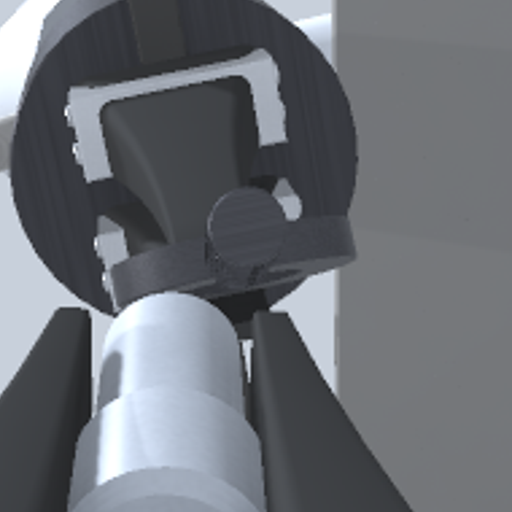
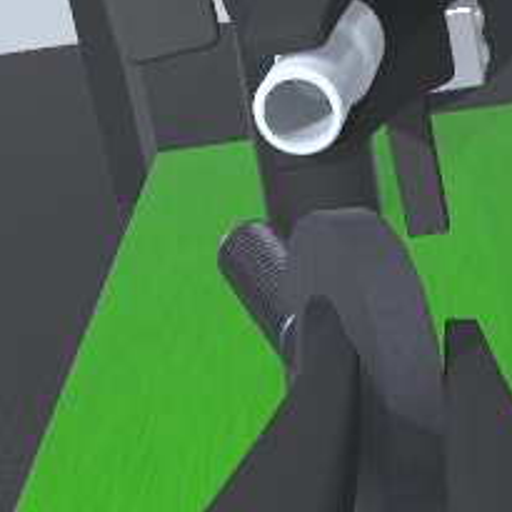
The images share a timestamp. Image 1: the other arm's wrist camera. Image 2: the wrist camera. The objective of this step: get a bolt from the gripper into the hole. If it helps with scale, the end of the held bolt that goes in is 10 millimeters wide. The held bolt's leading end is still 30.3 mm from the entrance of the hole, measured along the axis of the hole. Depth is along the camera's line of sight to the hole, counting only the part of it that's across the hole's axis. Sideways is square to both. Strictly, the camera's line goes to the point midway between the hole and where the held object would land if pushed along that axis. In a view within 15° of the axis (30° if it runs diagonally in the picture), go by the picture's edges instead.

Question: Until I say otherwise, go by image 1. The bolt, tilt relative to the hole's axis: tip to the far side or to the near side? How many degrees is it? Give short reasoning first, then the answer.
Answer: Tip at (247, 226)
50 mm back along its center line: (231, 269)
If it were straight, that would be at (235, 113)
The difference has a component of 143.5 px to the far side
At about 6.15 px/mm, that's 143.5 / 6.15 = 23.3 mm
Its rear end leans asin(23.3 / 50) = 28° that way, so its tip points to the near side
Answer: near side, 28°
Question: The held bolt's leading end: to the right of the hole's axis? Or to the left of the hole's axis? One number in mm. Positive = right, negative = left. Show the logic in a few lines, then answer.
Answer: Tip at (247, 226), hole at (171, 353)
Gap along the axis ≈ 30.3 mm
Pushed straight in, it lands at (259, 330)
Its miss has a component of 88.1 px right
Scale that way ≈ 9.85 px/mm
Offset = 88.1 / 9.85 = 8.9 mm
Answer: 8.9
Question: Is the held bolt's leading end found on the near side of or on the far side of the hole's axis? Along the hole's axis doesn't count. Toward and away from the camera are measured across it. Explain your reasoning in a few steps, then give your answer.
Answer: Image 1: tip at (247, 226), hole at (171, 353)
Image 2: tip at (251, 252), hole at (297, 112)
Let g be the gap along the axis, d the offset away from image 1's camera, and s the offset to the right in image 1
s ≈ 8.9 mm
In image 1 it looks 15.6 mm out along the axis: 0.43 g - 0.9 d + 0.07 s = 15.6
In image 2 it looks 3.4 mm across the axis (right is positive): 0.81 d + 0.59 s = 3.4
Solving: g = 30.0 mm, d = -2.3 mm
Answer: near side
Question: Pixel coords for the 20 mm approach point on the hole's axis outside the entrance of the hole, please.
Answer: (173, 279)
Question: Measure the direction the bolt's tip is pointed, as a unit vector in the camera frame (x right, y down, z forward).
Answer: [-0.01, -0.06, -1.00]
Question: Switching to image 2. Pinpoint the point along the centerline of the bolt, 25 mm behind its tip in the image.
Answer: (305, 320)
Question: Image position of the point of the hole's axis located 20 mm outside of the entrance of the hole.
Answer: (271, 161)
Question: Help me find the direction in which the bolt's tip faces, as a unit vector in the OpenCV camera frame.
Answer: [-0.34, -0.36, 0.87]
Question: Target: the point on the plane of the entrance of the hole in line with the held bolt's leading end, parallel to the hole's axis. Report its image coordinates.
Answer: (292, 168)
